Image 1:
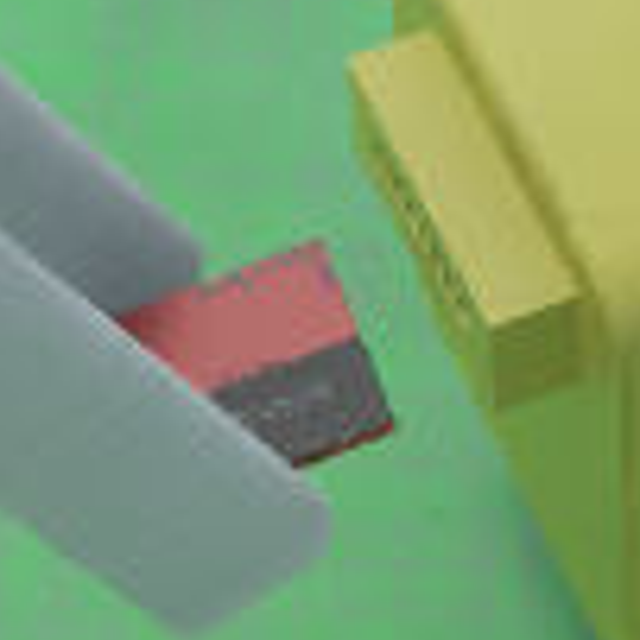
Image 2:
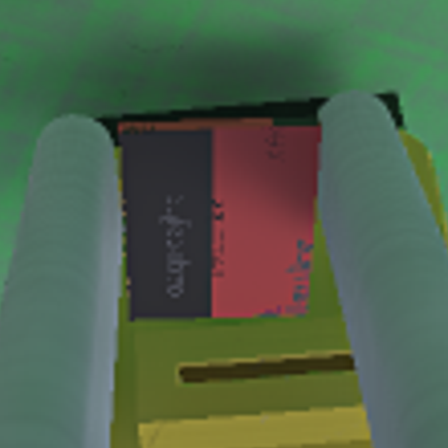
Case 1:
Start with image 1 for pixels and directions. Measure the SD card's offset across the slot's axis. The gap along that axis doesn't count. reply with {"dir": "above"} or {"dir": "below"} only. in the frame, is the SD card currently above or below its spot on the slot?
{"dir": "below"}
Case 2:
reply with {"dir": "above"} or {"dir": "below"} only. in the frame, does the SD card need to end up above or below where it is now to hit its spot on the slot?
{"dir": "above"}
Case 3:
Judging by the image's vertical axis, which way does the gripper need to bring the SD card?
Up
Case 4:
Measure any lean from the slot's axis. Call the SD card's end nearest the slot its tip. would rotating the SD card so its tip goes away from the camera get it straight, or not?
yes
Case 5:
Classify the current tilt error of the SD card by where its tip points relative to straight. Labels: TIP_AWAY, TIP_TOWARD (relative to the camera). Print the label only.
TIP_TOWARD
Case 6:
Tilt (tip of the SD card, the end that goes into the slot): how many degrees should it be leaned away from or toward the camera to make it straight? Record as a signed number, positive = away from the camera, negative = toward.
10°
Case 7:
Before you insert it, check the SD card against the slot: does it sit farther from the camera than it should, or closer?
Closer
